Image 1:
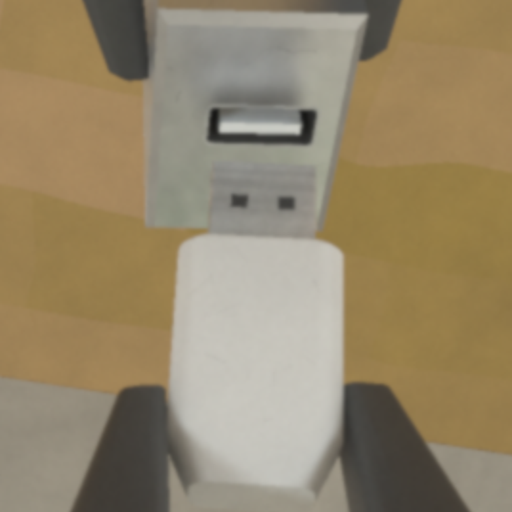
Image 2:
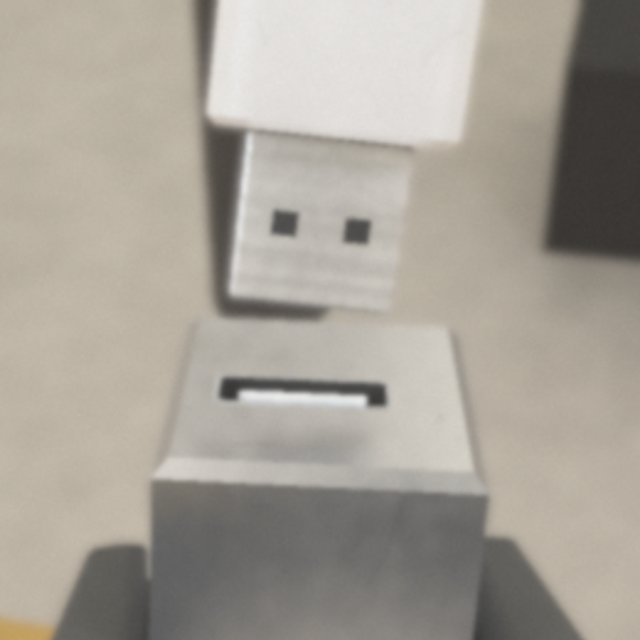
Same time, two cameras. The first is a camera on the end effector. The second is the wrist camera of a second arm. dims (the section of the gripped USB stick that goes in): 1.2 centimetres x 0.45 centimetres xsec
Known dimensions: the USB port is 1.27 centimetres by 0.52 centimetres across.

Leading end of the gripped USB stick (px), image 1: (262, 174)
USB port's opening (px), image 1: (261, 126)
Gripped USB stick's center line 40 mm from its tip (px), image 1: (251, 489)
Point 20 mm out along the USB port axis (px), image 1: (274, 244)
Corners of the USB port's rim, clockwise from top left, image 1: (209, 106), (318, 109), (311, 145), (206, 142)
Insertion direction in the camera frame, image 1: [-0.01, -0.79, 0.61]
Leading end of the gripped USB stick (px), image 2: (308, 302)
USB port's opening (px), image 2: (302, 391)
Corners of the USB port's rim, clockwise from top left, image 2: (221, 375), (386, 383), (388, 408), (216, 401)
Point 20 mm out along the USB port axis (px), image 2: (318, 121)
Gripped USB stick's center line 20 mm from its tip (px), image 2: (346, 18)
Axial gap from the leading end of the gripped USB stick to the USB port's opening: 0.6 cm
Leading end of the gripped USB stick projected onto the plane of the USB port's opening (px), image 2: (304, 383)
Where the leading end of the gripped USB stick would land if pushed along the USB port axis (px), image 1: (259, 138)

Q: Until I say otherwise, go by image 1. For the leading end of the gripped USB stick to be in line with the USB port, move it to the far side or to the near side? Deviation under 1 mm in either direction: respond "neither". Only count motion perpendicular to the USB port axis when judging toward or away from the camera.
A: Near side

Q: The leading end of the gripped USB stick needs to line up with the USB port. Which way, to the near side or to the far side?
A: Near side

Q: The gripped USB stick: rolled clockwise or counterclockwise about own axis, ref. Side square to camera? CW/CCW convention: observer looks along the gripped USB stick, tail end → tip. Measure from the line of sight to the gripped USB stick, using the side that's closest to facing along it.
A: Clockwise

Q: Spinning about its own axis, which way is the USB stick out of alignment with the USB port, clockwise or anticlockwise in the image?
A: It's out anticlockwise.

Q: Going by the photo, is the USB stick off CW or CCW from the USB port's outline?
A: It's off 3° CCW.

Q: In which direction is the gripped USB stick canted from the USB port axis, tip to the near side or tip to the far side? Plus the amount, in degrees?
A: Near side, 11 deg

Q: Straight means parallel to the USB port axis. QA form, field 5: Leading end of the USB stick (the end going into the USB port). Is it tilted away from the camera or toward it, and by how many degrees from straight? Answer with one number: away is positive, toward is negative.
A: -11°

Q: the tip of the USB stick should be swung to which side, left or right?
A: left

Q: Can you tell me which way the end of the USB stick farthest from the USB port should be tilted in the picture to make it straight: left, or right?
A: Right
